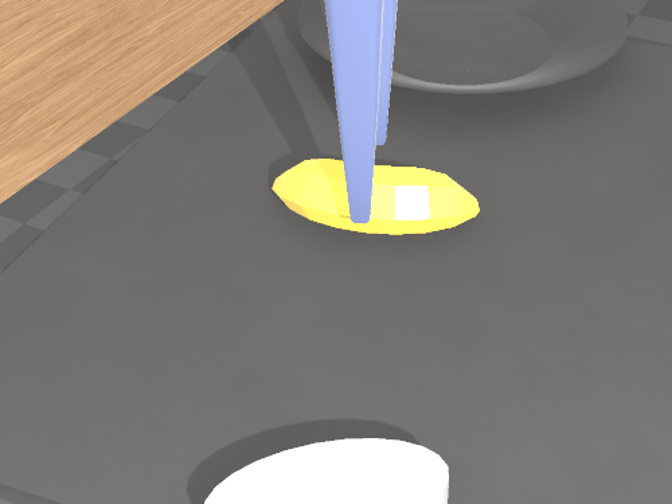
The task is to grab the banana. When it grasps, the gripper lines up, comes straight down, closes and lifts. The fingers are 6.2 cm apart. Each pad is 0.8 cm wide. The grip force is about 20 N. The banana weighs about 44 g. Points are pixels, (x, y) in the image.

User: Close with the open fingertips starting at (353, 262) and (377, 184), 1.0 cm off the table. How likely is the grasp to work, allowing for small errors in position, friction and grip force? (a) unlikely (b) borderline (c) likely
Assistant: c
